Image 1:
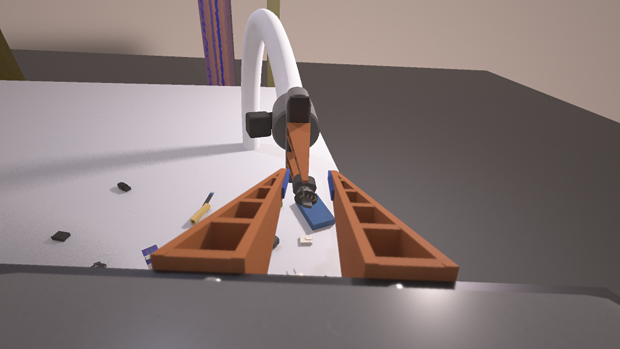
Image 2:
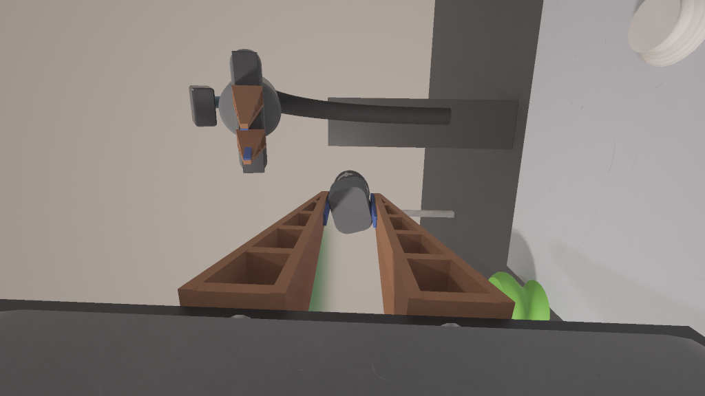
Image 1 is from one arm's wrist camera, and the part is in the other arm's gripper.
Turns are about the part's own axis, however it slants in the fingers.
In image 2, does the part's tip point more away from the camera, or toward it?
Away
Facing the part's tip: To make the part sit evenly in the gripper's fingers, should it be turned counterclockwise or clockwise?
Counterclockwise
